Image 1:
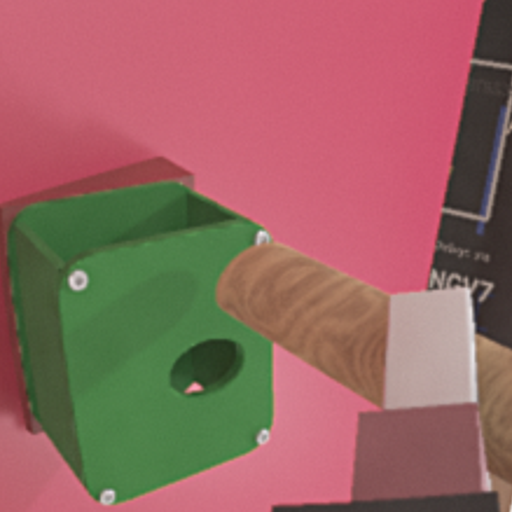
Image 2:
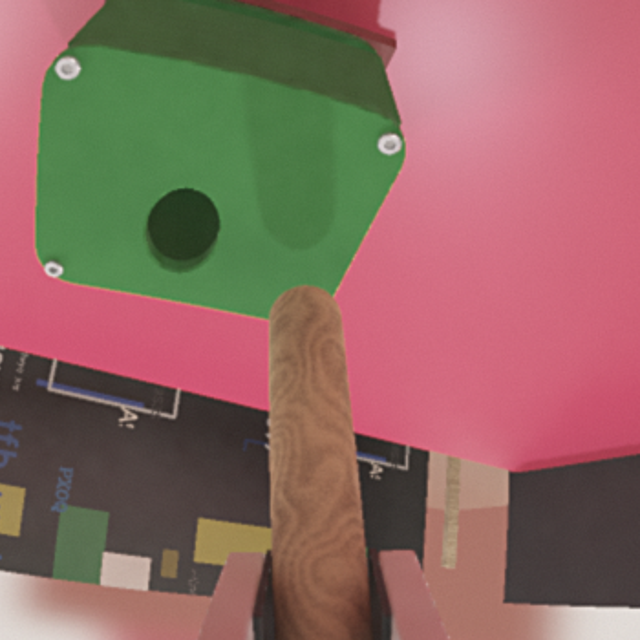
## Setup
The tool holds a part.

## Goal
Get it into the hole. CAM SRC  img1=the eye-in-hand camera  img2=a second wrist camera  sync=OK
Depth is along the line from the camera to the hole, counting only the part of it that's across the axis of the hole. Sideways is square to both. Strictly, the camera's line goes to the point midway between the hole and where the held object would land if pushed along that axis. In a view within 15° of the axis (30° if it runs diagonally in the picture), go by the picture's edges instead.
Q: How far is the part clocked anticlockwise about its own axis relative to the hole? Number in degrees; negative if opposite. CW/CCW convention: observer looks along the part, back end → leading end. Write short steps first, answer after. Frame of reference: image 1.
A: Across its leading end, its midline runs from (219, 298) to (284, 255)
Matched to the hole, that would run from (216, 285) to (285, 267)
So it's rolled about 20° anticlockwise
Answer: 20

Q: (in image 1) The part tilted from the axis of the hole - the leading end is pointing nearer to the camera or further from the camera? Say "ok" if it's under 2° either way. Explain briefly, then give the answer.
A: Leading end at (252, 276)
50 mm back along its center line: (381, 346)
If it were straight, that would be at (380, 352)
The difference has a component of 2.4 px nearer to the camera
At about 2.97 px/mm, that's 2.4 / 2.97 = 0.8 mm
Its back end leans asin(0.8 / 50) = 1° that way, so its leading end points further from the camera
Answer: ok

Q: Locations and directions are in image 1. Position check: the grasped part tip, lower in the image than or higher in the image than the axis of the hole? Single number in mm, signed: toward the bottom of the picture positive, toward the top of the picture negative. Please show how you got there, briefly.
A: Leading end at (252, 276), hole at (207, 368)
Gap along the axis ≈ 14.1 mm
Pushed straight in, it lands at (224, 259)
Its miss has a component of 98.2 px toward the top of the picture
Scale that way ≈ 3.55 px/mm
Offset = 98.2 / 3.55 = 27.7 mm
Answer: -27.7

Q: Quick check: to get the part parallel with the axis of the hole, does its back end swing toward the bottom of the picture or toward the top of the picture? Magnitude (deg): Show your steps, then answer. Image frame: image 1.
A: Leading end at (252, 276)
50 mm back along its center line: (381, 346)
If it were straight, that would be at (380, 352)
The difference has a component of 5.3 px toward the top of the picture
At about 4.61 px/mm, that's 5.3 / 4.61 = 1.1 mm
Its back end leans asin(1.1 / 50) = 1° that way, so its leading end points toward the bottom of the picture
Answer: 1° down

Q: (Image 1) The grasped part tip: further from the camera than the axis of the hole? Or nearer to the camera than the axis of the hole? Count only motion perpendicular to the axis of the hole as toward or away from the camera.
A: nearer

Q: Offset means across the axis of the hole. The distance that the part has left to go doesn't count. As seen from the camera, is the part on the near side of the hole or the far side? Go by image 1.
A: near
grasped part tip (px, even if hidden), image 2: (305, 319)
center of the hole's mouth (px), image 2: (182, 232)
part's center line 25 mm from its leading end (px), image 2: (310, 407)
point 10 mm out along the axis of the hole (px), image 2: (176, 259)
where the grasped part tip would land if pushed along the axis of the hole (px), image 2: (304, 279)

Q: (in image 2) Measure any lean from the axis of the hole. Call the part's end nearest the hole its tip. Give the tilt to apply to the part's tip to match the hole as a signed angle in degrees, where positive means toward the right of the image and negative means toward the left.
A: +2°

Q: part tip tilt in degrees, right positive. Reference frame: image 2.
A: -2

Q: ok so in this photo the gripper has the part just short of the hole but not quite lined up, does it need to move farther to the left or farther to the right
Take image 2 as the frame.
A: farther to the left
